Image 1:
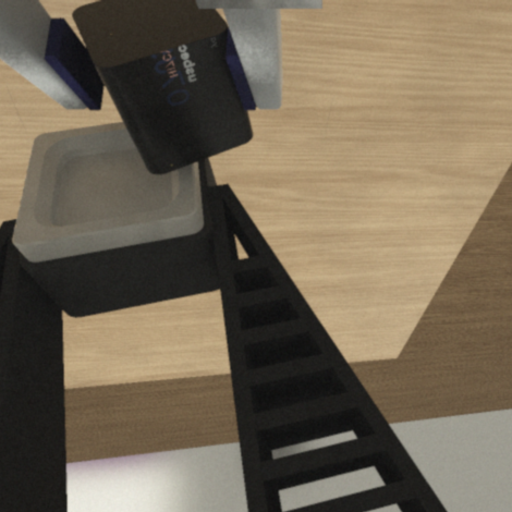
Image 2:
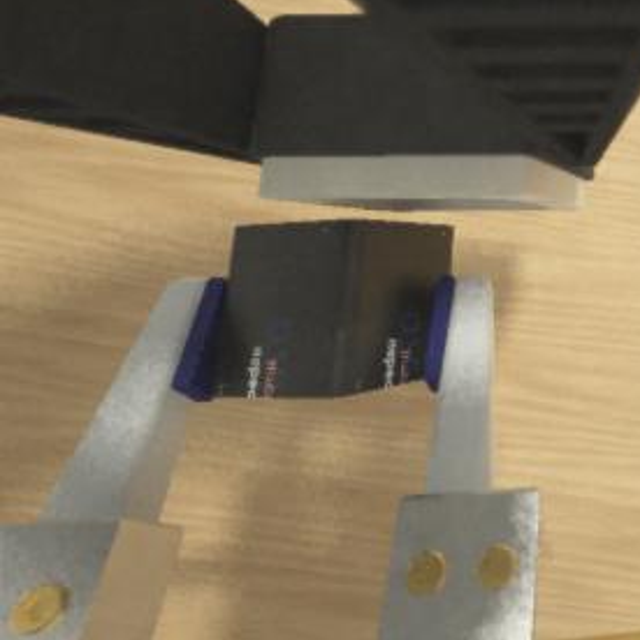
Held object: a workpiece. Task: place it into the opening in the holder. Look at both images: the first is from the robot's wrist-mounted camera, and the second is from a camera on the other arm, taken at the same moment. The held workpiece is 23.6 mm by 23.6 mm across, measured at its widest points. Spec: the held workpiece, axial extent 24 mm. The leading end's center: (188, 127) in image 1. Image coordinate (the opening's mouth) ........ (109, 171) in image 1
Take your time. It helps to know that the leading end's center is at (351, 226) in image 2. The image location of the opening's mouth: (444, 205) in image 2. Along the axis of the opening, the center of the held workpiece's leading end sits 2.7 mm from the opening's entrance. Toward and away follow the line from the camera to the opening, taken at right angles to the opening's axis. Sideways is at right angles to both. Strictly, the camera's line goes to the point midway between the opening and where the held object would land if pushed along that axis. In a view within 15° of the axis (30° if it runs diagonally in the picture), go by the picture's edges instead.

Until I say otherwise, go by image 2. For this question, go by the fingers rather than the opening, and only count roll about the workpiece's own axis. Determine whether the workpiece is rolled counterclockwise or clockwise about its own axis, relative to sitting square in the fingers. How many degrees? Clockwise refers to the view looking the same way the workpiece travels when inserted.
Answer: Counterclockwise, 29 degrees
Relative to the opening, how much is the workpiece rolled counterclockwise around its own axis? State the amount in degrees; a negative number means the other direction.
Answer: 15
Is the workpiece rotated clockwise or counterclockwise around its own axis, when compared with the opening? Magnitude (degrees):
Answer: Counterclockwise, 15 degrees
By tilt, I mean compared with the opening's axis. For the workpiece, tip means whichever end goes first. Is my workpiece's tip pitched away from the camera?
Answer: Yes.
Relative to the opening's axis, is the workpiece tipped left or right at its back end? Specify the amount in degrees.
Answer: Right, 1 degree
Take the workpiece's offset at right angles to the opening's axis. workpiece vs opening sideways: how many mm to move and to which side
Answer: 12.6 mm, right
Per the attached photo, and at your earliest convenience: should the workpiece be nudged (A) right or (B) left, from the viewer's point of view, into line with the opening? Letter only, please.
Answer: A
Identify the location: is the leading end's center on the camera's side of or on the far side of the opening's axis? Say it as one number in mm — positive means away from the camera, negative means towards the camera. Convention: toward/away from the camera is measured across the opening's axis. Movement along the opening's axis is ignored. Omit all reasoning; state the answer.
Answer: 14.2
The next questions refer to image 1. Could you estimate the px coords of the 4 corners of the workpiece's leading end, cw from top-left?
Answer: (122, 116), (219, 83), (258, 139), (151, 179)
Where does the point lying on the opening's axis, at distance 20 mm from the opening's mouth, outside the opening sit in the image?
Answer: (63, 84)
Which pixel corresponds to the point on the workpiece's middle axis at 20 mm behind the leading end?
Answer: (155, 38)
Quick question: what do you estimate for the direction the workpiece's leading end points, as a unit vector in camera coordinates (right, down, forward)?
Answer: [0.03, 0.55, 0.84]
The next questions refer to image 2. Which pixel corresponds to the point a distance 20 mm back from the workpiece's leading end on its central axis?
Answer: (338, 359)
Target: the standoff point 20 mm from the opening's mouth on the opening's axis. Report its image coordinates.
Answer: (431, 346)
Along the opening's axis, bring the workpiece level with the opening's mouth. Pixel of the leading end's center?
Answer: (353, 208)
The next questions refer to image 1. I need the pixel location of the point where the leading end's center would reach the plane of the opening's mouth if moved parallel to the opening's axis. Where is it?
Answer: (191, 137)
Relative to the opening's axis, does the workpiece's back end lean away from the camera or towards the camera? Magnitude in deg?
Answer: Towards, 1 degree
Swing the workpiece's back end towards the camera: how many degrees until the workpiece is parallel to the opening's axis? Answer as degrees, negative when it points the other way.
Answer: -1
